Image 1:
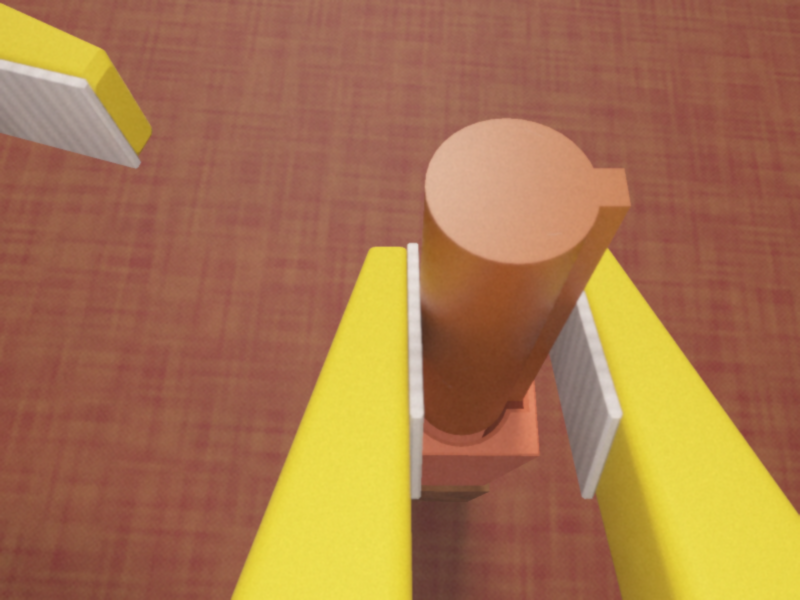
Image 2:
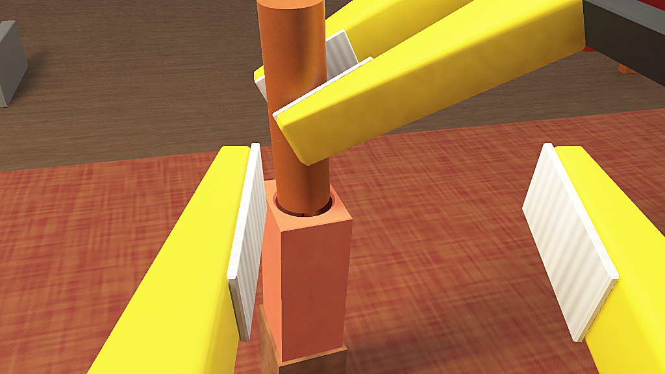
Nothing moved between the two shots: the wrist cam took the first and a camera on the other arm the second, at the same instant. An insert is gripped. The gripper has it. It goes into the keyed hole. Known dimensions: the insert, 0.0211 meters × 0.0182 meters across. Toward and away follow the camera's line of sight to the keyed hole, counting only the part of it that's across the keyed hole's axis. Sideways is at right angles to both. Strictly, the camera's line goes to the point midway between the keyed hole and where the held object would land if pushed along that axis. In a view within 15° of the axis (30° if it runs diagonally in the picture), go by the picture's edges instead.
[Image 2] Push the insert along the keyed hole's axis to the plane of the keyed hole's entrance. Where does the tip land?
(303, 198)
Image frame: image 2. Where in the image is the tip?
(303, 196)
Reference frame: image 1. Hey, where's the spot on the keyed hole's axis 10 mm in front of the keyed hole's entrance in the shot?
(466, 379)
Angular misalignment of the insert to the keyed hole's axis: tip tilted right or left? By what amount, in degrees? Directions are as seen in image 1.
right, 5 degrees
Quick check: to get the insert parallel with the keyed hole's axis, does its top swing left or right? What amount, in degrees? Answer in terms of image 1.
right, 5 degrees
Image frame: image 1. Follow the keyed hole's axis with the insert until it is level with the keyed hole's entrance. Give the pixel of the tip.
(459, 390)
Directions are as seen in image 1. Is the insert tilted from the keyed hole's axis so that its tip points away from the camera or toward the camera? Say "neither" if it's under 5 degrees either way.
neither
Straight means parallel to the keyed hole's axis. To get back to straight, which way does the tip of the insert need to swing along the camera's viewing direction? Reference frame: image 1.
Away from the camera
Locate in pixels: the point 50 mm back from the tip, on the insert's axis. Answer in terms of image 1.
(491, 268)
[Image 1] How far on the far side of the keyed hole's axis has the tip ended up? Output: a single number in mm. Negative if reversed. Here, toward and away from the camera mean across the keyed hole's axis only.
0.1
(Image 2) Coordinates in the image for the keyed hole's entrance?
(304, 198)
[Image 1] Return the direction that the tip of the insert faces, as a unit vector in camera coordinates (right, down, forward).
[0.00, 0.43, 0.90]
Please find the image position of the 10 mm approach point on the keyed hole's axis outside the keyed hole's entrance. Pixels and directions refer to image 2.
(304, 174)
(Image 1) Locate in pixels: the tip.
(460, 389)
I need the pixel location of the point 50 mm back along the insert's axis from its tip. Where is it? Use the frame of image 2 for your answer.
(294, 60)
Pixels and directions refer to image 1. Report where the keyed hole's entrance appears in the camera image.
(459, 391)
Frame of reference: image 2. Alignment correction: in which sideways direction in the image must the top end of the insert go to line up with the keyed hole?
Right
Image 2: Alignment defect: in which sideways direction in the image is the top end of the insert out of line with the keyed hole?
Left
